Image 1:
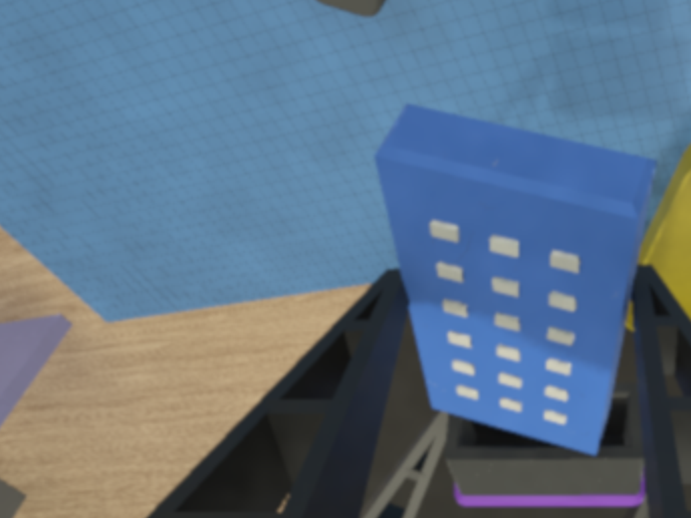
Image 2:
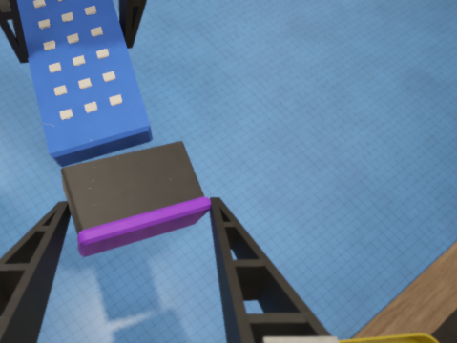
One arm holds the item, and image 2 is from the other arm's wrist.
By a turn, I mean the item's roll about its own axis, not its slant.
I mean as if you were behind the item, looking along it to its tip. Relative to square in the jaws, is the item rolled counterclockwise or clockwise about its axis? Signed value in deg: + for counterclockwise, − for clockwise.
-16
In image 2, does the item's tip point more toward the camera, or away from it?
toward
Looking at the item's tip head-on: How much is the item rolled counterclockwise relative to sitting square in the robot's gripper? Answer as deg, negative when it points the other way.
16
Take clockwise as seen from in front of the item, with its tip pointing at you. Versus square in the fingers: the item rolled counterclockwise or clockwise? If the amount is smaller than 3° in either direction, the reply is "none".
counterclockwise
